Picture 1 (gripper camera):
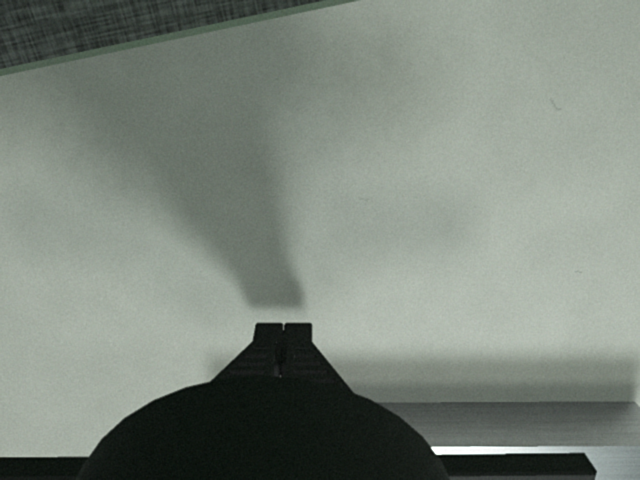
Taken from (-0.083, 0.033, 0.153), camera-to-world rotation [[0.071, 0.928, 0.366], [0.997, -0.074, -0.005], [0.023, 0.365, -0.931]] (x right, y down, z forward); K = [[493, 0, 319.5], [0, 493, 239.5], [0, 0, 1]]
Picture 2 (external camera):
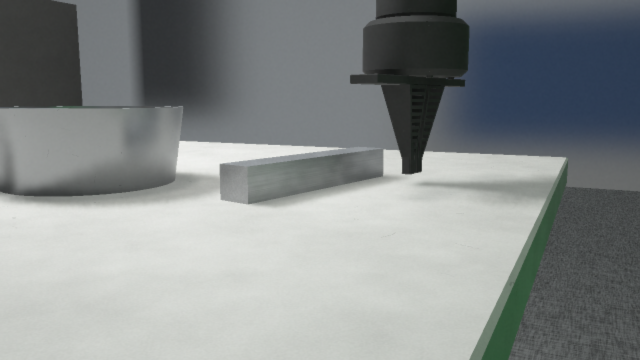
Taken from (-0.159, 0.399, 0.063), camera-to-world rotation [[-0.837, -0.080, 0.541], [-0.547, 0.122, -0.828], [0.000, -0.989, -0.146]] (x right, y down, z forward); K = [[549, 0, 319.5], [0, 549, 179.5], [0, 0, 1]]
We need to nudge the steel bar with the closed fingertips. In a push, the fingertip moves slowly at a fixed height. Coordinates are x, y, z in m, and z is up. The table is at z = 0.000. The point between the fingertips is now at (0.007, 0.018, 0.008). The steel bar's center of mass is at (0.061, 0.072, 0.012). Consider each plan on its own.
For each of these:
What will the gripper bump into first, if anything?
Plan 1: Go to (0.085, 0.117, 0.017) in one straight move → The steel bar
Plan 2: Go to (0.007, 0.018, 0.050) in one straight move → Nothing
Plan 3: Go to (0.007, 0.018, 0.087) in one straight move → Nothing
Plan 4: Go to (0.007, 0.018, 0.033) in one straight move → Nothing
